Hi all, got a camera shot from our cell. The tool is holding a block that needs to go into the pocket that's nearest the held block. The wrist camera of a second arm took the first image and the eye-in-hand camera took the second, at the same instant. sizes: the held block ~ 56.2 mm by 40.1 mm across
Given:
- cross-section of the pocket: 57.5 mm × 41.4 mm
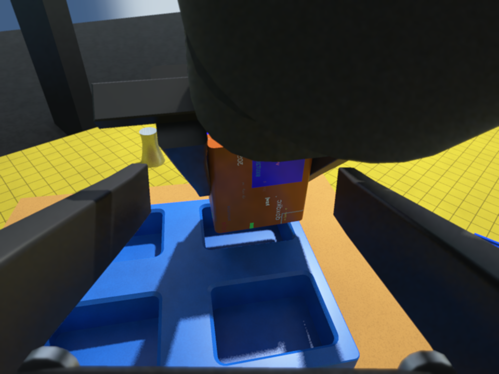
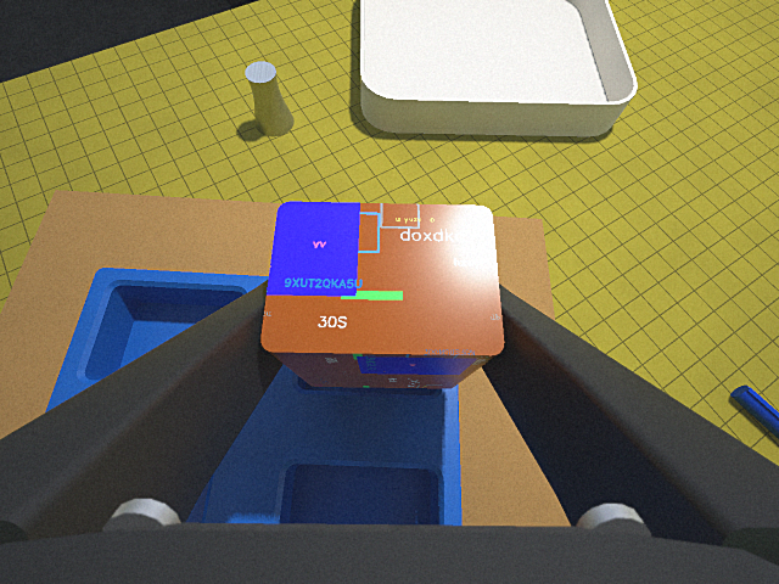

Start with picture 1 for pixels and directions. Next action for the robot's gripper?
Swing the block's upper end 2° farther from the camera, pivoting on its lower end. Move the block 5.1 mm left. Then push it straight in.
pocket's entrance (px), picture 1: (245, 220)
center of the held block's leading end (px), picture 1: (253, 205)
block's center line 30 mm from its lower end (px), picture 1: (254, 168)
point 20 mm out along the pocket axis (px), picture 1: (246, 198)
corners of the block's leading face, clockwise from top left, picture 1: (207, 191), (284, 181), (304, 220), (215, 233)
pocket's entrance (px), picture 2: (370, 342)
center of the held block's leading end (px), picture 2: (383, 335)
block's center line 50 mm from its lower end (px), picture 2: (384, 288)
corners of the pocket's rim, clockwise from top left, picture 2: (307, 293), (437, 300), (438, 395), (295, 388)
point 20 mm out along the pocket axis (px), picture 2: (370, 327)
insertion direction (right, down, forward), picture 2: [-0.05, 0.39, 0.92]
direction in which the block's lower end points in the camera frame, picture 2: [-0.02, 0.35, 0.93]
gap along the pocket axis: 14.3 mm
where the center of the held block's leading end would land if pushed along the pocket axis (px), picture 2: (382, 344)
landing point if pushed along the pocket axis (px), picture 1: (252, 220)
